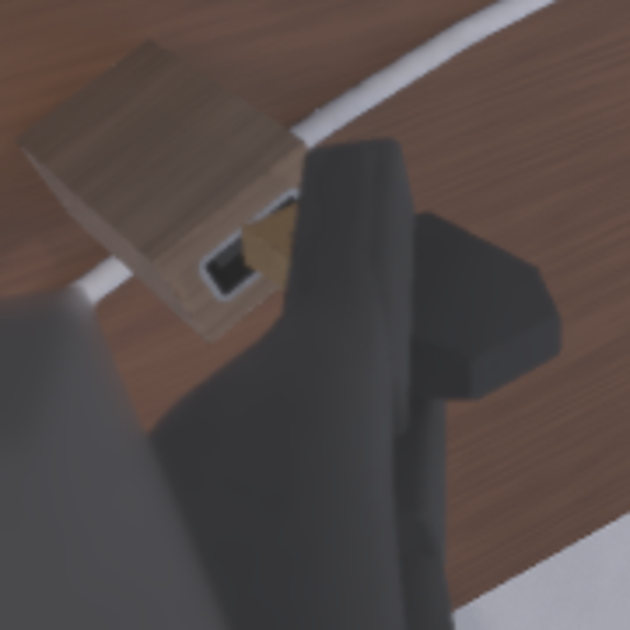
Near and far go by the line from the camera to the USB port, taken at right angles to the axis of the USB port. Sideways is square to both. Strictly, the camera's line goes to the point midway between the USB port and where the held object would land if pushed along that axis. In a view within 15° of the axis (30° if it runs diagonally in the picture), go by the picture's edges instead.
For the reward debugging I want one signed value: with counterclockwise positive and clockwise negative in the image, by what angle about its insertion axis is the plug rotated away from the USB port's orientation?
-22°
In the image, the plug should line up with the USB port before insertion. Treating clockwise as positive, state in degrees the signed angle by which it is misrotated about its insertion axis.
+22°
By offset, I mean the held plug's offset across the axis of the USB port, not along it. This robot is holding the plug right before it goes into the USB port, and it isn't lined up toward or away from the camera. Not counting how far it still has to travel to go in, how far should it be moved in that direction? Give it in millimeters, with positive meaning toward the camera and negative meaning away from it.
-6.9 mm
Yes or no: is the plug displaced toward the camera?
Yes
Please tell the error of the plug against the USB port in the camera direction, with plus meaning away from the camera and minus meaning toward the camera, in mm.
-6.9 mm
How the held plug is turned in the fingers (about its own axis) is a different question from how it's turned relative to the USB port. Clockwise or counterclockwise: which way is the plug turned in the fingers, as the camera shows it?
clockwise
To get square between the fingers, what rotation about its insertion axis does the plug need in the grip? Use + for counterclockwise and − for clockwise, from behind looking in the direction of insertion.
10°
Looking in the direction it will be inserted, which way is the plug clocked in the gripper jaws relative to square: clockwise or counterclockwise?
Clockwise
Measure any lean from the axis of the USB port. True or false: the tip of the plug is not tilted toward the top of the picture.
True
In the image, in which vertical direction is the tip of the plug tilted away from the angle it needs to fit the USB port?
Down
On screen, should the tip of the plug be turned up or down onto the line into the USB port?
up
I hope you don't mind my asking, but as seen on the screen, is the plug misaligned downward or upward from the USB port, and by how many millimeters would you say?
Upward, 3.8 mm
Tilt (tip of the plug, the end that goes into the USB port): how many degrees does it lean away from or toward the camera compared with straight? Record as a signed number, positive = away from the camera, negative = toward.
-3°
